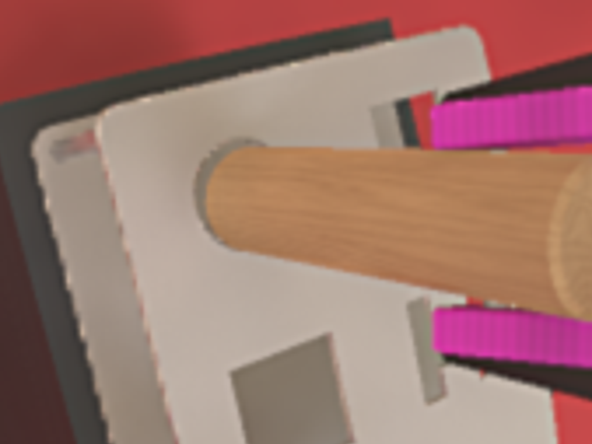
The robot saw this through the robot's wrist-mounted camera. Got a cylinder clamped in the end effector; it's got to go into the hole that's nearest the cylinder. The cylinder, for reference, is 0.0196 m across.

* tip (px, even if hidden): (249, 199)
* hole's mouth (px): (244, 194)
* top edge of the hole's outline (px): (240, 140)
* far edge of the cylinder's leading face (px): (289, 196)
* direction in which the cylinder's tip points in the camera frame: [-0.38, -0.09, 0.92]
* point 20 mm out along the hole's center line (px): (302, 189)
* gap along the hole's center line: 2.1 mm
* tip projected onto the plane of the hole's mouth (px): (244, 199)

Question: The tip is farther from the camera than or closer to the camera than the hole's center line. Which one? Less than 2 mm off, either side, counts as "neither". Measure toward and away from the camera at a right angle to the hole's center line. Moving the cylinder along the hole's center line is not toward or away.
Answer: neither

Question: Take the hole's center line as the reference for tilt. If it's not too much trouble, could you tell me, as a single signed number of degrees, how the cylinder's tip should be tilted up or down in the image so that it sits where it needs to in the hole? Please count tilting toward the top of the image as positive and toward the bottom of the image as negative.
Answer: -5°

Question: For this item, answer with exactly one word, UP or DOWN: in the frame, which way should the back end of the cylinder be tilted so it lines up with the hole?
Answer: UP

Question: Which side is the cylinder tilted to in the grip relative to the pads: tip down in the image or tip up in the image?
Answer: up
